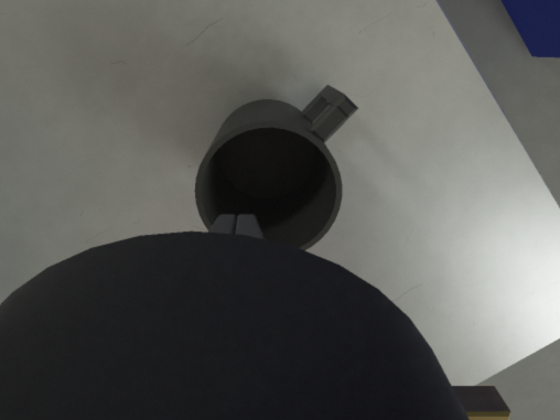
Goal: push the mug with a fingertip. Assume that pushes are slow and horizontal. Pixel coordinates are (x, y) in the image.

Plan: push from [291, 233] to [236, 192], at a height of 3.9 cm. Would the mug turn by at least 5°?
Yes.
